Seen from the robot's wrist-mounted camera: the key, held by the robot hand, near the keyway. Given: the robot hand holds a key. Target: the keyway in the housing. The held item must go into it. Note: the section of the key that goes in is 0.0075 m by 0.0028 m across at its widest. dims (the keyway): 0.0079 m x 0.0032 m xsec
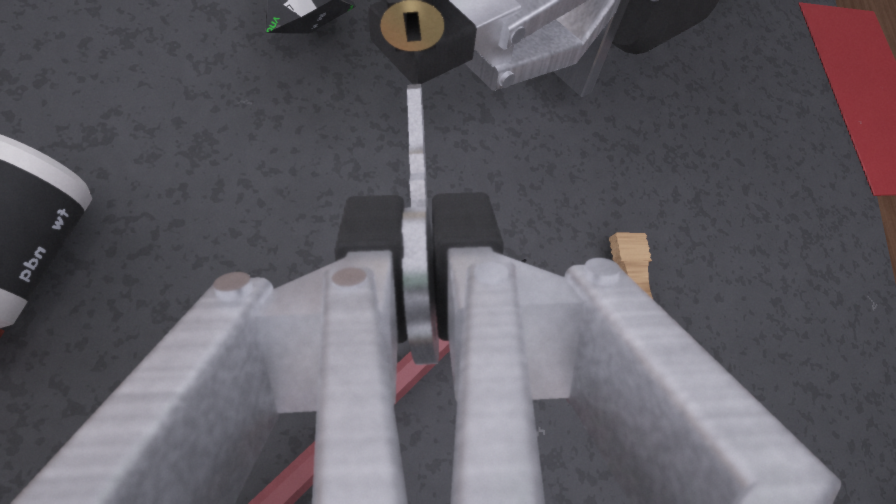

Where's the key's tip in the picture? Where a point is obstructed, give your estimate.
[414, 88]
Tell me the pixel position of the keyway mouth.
[412, 27]
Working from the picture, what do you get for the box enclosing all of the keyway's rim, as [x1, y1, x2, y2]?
[402, 11, 421, 41]
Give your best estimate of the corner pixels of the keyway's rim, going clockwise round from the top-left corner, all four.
[402, 12], [418, 11], [421, 40], [407, 41]
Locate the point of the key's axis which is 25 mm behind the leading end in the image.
[418, 187]
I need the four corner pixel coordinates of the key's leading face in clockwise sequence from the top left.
[407, 84], [420, 83], [421, 91], [408, 92]
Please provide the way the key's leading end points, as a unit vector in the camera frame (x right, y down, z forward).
[-0.06, -0.91, 0.41]
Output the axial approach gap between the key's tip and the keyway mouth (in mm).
10.5
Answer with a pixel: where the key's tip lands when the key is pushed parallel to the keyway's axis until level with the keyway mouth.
[413, 51]
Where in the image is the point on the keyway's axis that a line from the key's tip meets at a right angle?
[414, 65]
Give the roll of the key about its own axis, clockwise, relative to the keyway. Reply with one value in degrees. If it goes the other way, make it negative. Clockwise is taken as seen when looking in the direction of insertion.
0
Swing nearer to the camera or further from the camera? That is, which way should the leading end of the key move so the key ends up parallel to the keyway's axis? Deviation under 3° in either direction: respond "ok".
ok
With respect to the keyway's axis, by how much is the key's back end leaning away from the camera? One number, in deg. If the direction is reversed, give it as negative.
0
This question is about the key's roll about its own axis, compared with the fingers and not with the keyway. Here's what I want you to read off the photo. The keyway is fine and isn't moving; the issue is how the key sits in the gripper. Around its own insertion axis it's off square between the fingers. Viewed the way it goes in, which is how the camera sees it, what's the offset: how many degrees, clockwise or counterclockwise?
5 degrees counterclockwise
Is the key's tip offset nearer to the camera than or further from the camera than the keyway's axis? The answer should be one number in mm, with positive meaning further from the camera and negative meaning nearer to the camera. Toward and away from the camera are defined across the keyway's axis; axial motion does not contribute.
6.8
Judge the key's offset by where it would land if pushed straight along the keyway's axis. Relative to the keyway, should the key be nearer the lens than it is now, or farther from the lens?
Nearer
